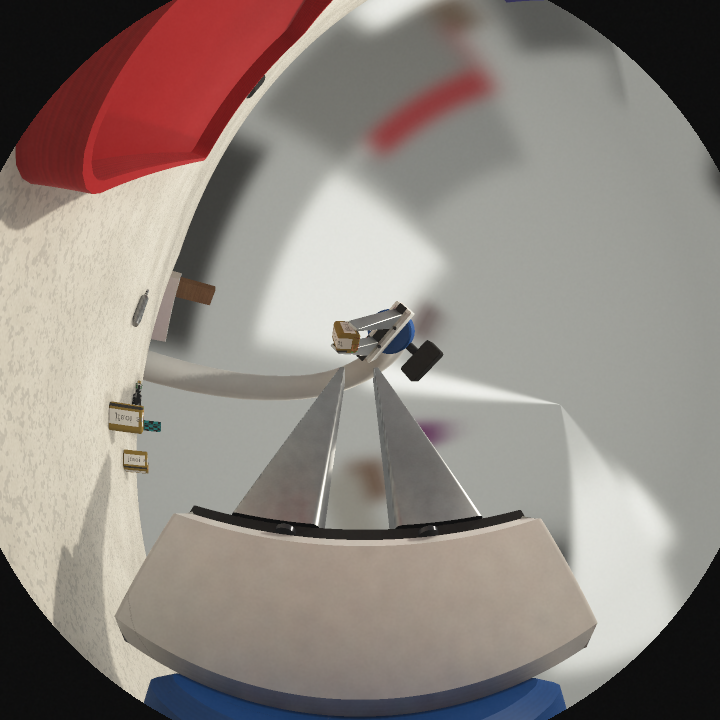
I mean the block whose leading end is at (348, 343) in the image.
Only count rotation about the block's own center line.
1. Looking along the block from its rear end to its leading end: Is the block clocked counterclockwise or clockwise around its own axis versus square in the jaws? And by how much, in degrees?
29 degrees clockwise
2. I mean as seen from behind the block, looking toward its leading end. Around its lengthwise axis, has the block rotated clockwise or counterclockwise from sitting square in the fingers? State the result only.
clockwise
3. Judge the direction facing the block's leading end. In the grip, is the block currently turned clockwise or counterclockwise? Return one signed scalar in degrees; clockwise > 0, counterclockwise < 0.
-29
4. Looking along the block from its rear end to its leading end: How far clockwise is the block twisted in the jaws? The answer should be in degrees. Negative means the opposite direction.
29
